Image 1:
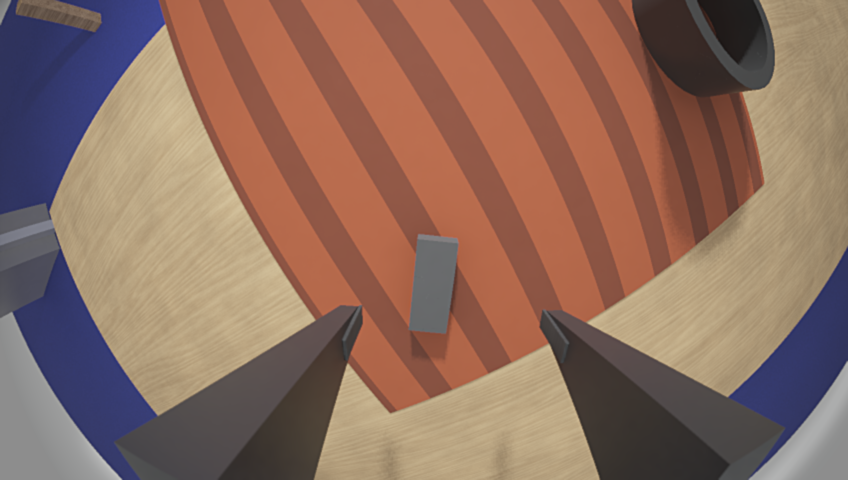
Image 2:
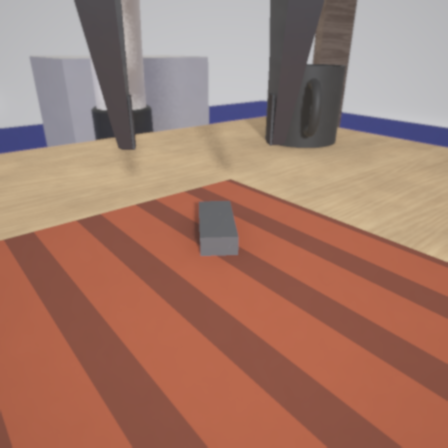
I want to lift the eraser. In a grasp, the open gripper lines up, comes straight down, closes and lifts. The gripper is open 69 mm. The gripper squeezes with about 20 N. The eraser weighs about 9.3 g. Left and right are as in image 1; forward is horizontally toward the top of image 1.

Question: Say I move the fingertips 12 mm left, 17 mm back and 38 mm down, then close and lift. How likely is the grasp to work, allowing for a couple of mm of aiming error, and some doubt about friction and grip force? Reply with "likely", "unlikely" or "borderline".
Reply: unlikely

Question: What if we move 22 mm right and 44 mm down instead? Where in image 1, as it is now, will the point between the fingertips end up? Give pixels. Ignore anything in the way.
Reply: (490, 277)

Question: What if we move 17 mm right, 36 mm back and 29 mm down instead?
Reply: (479, 353)
